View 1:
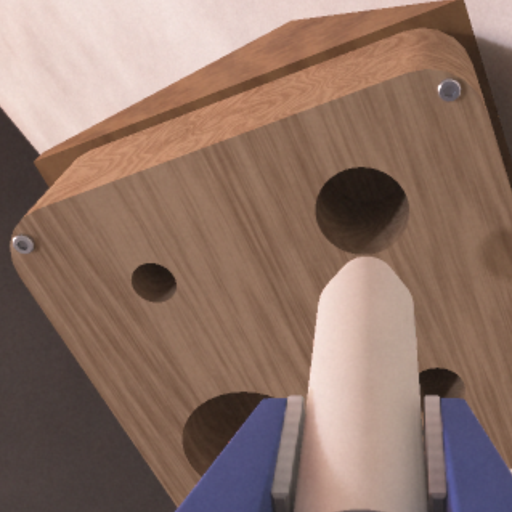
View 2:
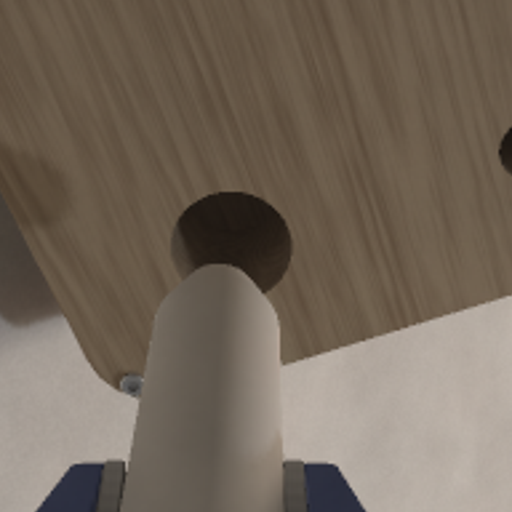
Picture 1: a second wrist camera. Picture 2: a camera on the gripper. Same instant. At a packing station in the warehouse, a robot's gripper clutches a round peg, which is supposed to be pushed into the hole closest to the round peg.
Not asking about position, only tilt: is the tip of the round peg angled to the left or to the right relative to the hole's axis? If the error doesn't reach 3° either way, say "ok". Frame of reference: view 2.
ok

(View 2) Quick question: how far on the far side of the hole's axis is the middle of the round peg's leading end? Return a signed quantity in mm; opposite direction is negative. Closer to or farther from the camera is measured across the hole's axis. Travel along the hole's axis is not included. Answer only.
-3.4

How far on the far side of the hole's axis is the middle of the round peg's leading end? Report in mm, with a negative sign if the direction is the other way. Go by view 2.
-3.4

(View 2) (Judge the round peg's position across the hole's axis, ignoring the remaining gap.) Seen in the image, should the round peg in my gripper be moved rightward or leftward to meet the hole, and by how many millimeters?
Rightward, 1.6 mm
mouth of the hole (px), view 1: [362, 212]
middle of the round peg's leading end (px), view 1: [366, 282]
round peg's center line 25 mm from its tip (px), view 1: [364, 361]
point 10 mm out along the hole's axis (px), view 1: [360, 233]
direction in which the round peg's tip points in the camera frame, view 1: [-0.01, -0.55, 0.84]
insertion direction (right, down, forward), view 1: [0.00, -0.54, 0.84]
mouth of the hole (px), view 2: [231, 248]
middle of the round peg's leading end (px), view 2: [218, 298]
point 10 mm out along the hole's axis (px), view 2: [230, 277]
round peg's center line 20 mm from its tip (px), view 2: [213, 374]
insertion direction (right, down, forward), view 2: [0.00, -0.54, 0.84]
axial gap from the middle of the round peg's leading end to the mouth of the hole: 23.0 mm
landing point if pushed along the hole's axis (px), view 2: [221, 228]
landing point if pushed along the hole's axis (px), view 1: [369, 228]

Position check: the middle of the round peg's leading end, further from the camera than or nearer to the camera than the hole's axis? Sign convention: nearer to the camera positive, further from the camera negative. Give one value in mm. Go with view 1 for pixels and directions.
-3.3
